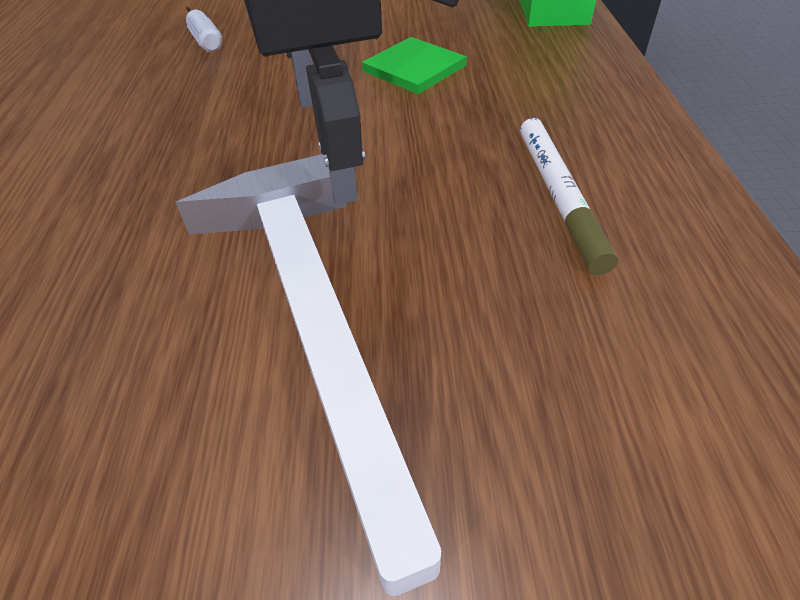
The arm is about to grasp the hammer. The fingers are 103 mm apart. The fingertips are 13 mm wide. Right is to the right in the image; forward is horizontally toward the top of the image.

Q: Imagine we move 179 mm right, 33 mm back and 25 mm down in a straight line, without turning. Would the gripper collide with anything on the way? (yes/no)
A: yes
